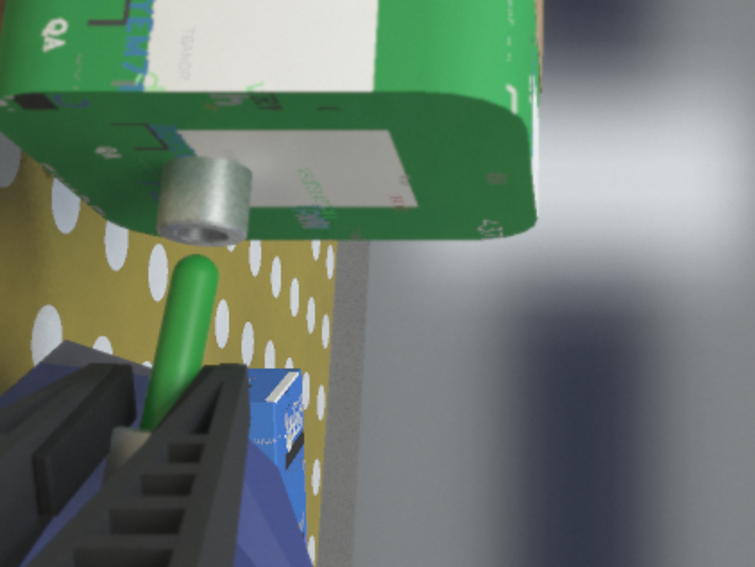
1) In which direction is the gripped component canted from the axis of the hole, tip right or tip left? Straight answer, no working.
right

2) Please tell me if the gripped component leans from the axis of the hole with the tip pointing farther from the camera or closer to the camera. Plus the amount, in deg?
2.0 degrees closer

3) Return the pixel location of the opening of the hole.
(201, 235)

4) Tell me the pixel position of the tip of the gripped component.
(200, 255)

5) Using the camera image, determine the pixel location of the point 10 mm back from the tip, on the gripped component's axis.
(184, 328)

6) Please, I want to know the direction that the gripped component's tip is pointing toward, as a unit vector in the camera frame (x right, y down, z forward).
[0.11, -0.95, 0.30]

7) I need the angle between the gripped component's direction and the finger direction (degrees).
57.5

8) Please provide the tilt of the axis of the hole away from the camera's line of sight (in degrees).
74.1

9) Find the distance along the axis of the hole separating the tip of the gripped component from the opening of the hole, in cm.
0.28

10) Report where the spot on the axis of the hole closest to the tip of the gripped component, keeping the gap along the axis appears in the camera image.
(199, 255)

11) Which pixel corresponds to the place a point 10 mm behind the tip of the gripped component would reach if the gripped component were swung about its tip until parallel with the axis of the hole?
(192, 328)

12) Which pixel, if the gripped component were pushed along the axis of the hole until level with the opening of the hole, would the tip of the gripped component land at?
(201, 235)
